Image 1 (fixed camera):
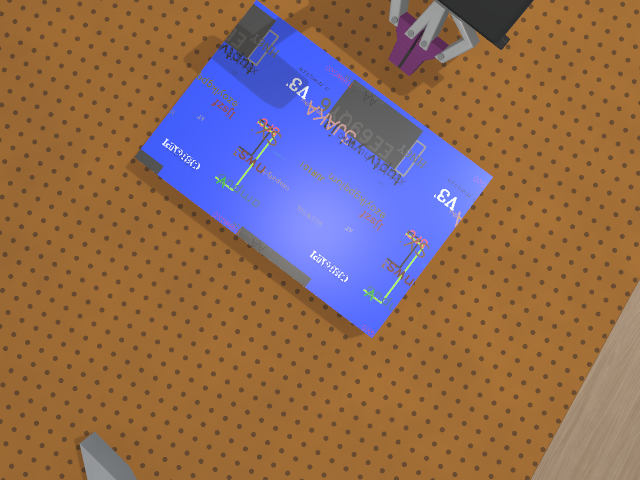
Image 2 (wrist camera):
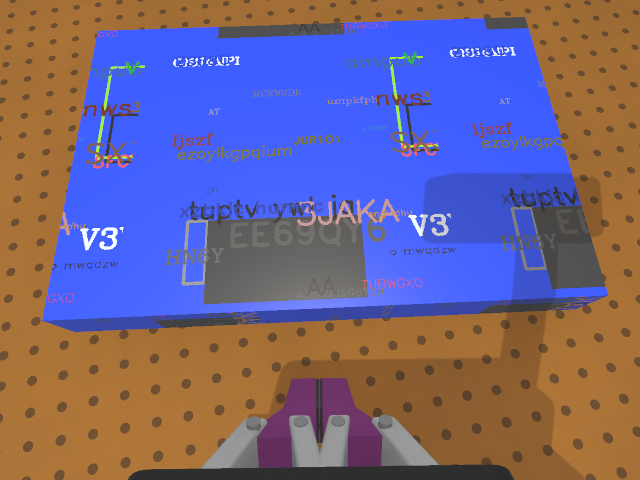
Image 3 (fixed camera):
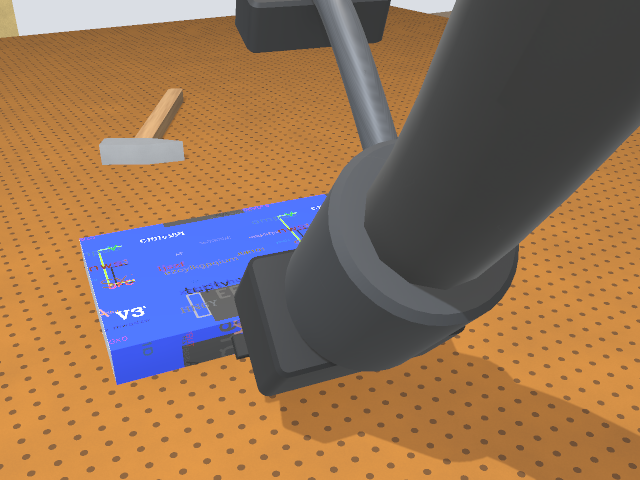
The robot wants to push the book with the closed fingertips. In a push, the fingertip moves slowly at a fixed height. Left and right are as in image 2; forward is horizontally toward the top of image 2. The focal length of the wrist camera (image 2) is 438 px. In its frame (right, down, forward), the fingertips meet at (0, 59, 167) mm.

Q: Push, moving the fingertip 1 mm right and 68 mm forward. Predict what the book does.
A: It slides along with almost no turn.

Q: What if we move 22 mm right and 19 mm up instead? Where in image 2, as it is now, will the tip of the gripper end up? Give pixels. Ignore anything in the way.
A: (382, 392)

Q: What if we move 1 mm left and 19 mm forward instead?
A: (317, 345)

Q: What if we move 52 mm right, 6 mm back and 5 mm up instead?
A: (462, 411)

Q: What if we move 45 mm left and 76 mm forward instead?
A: (218, 215)
